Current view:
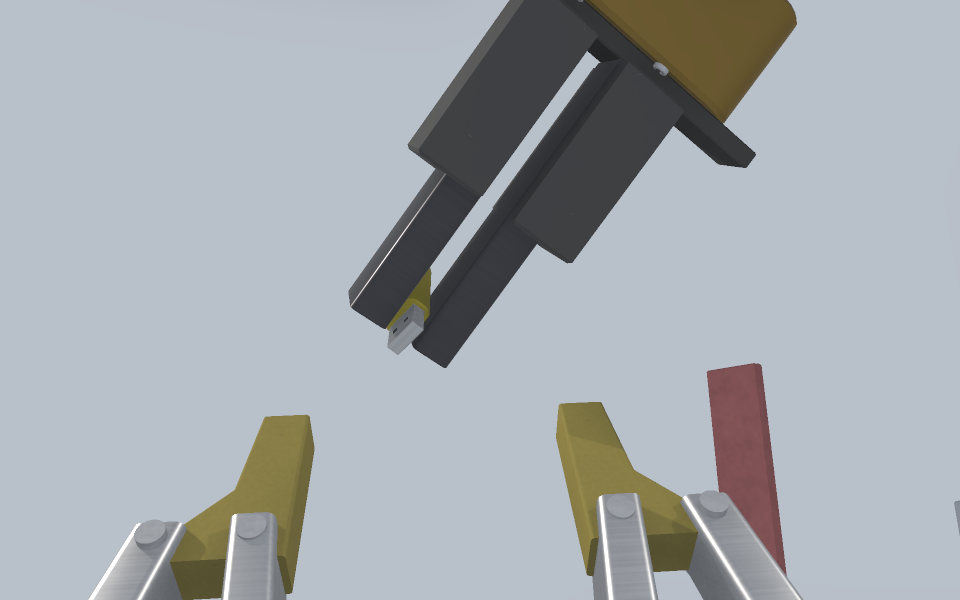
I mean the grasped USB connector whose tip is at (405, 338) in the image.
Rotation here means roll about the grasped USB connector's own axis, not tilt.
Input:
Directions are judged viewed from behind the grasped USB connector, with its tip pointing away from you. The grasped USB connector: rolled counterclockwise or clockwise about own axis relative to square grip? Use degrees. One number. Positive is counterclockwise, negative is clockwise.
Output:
5

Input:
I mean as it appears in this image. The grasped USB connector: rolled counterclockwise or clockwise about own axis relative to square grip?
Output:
Clockwise
